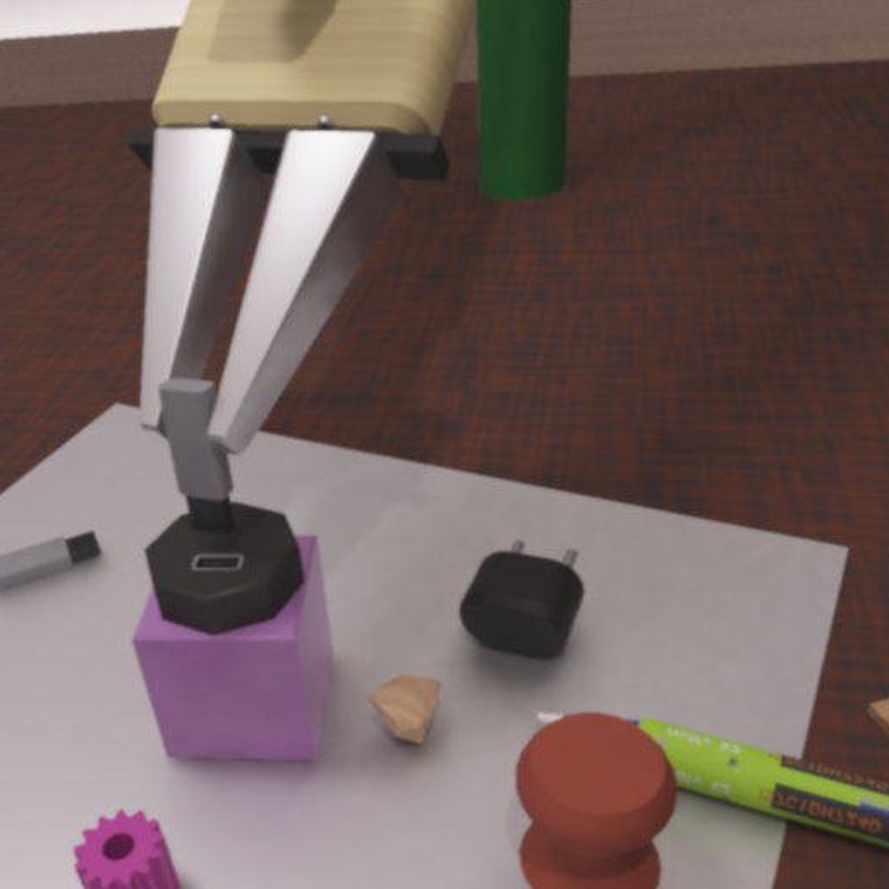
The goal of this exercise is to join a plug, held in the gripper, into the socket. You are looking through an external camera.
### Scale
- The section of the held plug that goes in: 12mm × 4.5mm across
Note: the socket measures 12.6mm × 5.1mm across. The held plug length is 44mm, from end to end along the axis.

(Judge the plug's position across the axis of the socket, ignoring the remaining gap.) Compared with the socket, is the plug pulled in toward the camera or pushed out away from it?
Pushed out
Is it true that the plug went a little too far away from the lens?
Yes
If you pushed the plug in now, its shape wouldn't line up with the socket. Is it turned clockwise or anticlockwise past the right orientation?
It's turned clockwise past it.
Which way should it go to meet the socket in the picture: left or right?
Left
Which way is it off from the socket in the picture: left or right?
Right
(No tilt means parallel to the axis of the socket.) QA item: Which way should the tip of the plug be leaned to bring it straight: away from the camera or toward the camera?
The tip should be leaned 4.9° away from the camera.
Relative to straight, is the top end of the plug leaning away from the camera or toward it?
It leans 4.9 degrees away from the camera.
